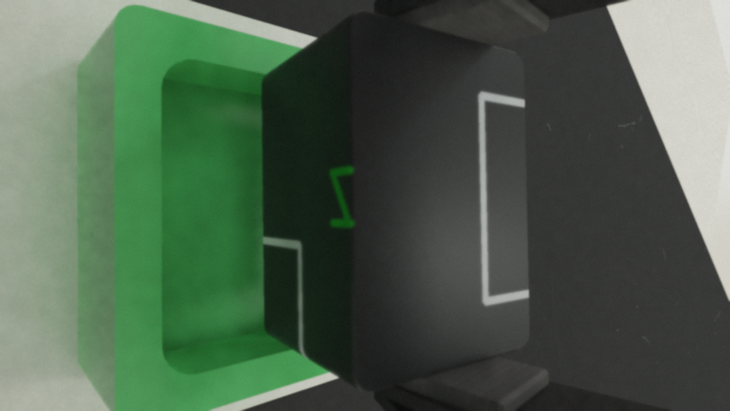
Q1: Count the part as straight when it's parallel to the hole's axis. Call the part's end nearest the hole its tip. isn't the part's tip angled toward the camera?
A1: no
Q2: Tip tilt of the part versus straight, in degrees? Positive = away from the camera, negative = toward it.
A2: +8°
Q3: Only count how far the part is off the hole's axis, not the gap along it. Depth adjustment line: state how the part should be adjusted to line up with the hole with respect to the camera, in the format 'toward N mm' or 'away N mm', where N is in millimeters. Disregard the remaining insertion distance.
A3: toward 11 mm
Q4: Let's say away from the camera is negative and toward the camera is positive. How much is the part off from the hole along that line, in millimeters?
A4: -11 mm
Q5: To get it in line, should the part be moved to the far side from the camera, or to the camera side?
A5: To the camera side, 11 mm.
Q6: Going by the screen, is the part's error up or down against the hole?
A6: The error is up on the screen.
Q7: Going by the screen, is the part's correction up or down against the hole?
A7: The correction is down on the screen.
